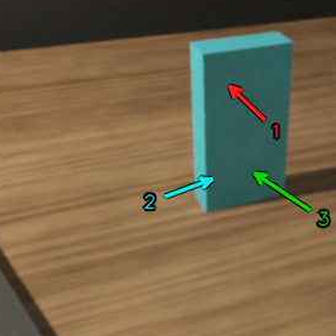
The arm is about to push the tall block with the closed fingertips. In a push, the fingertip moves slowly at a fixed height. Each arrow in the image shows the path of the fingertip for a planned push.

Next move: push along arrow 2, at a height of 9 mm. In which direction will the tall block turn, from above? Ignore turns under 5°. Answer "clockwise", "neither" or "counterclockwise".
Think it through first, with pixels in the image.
The push goes from [166, 196] to [211, 179].
In the image, it goes mostly right.
The center of mass is at [241, 124]. Projected to the push's height, it's at [240, 184].
The push's line passes above the center of mass.
Pushing right, above the center of mass, turns it clockwise.
Answer: clockwise
